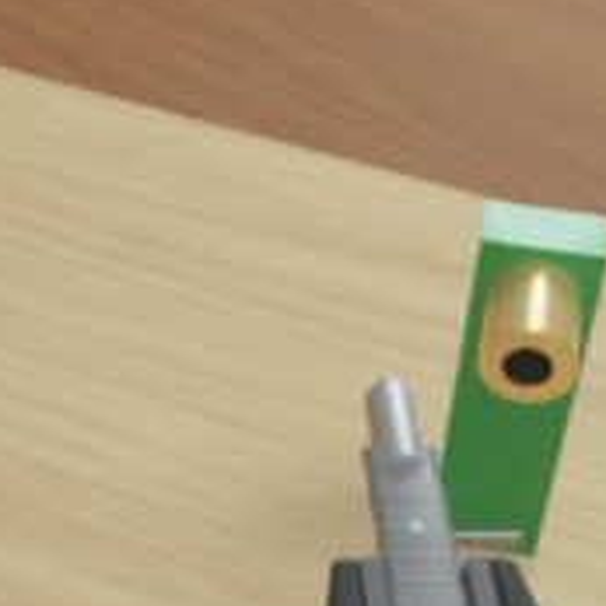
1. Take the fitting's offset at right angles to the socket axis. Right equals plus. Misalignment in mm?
-16.5 mm
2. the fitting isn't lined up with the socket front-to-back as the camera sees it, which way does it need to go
back, away from the camera
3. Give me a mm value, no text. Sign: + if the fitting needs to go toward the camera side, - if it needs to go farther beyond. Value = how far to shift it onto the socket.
-5.3
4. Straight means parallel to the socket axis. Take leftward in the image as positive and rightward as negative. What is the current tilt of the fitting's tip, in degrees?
15°
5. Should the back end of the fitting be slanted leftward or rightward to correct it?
It should be slanted leftward.
